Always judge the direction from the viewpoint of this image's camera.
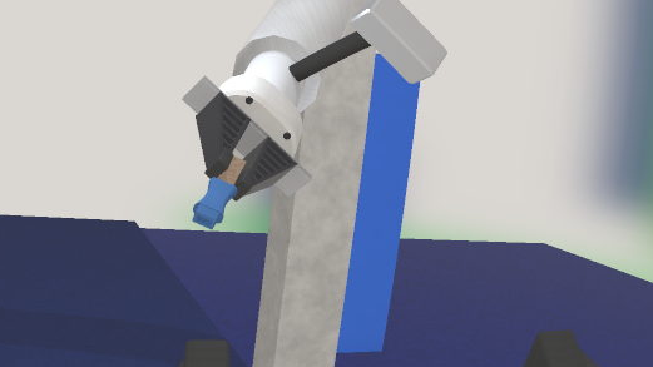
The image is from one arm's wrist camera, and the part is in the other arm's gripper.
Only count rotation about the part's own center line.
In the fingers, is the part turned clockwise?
no
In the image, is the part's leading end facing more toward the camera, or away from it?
toward
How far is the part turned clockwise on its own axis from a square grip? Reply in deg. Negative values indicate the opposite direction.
-23
